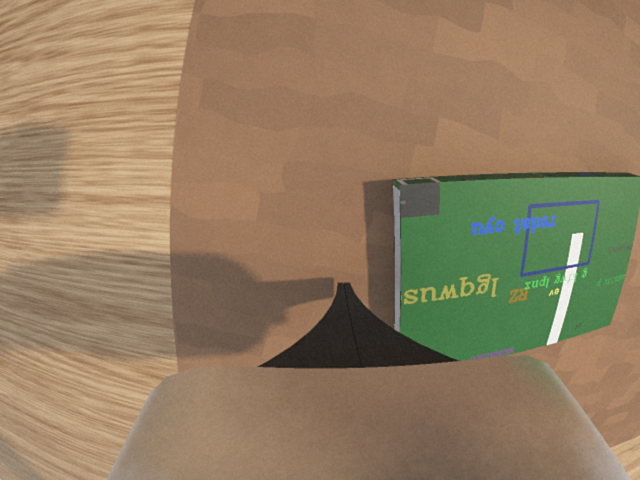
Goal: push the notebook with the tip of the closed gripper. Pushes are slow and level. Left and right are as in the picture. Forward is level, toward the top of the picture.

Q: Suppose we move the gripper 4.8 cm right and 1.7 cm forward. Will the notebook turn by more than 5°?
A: Yes
